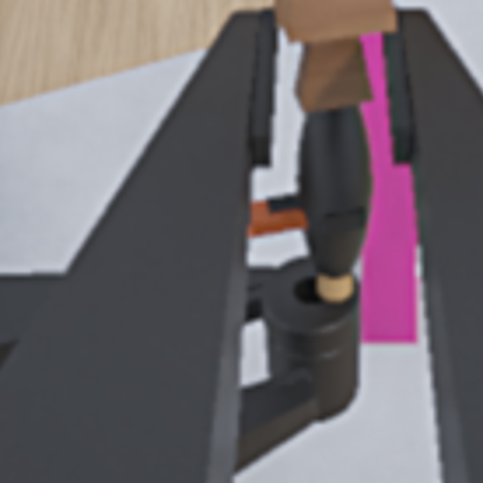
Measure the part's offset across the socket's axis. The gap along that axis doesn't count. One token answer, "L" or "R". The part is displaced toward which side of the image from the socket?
R

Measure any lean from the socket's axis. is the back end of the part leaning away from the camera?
yes

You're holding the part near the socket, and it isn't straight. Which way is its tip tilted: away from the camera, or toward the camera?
toward

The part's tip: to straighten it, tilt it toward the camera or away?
Away, by 4.5°.
